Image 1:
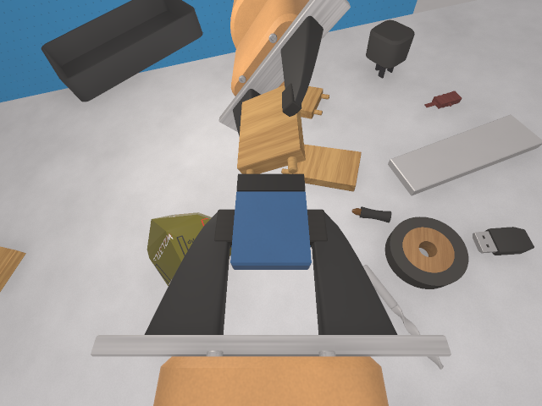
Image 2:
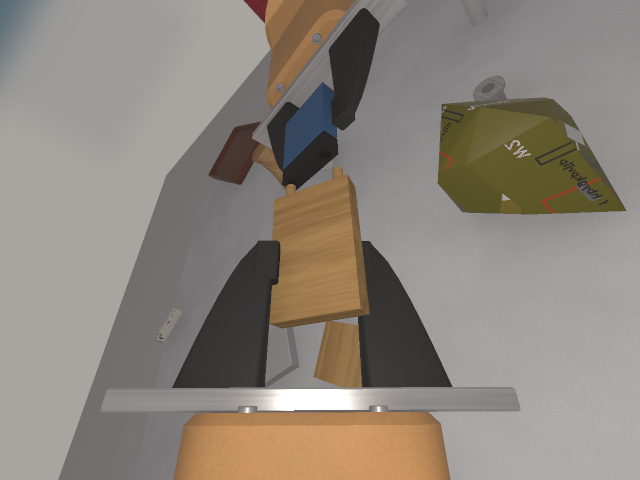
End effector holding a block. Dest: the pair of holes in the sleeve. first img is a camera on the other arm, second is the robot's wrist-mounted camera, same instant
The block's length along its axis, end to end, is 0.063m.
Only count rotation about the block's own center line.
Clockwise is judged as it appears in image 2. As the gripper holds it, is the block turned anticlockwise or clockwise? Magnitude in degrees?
28° anticlockwise
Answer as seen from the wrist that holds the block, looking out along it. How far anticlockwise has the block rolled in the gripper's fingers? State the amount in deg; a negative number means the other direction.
28
